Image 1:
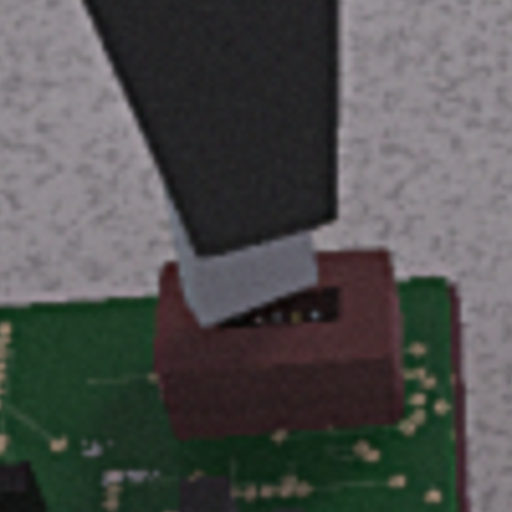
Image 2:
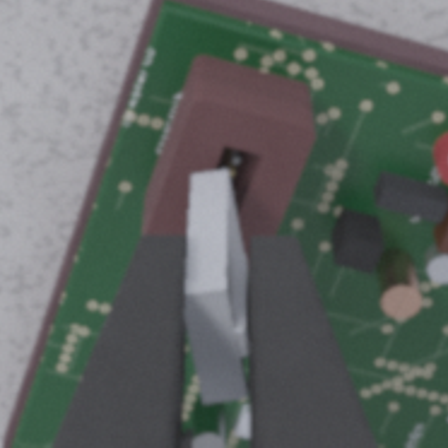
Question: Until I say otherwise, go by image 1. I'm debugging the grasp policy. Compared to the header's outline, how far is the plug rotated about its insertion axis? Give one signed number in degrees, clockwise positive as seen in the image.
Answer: -27°

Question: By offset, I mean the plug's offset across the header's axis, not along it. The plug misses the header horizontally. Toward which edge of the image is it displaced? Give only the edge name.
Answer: left

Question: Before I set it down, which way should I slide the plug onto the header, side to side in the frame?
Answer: Right

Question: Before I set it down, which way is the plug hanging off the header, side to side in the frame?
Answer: Left

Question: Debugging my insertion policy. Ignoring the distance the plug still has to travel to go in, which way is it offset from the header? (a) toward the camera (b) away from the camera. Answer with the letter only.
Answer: b

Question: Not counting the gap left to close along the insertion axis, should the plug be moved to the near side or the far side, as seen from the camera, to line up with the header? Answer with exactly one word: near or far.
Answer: near

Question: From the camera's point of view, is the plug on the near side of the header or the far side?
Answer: The far side.

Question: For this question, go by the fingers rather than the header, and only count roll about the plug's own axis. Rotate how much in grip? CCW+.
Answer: -10°

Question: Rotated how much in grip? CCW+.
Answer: +10°

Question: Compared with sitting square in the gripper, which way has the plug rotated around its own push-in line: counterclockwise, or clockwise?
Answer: It has rotated counterclockwise, by 10 degrees.
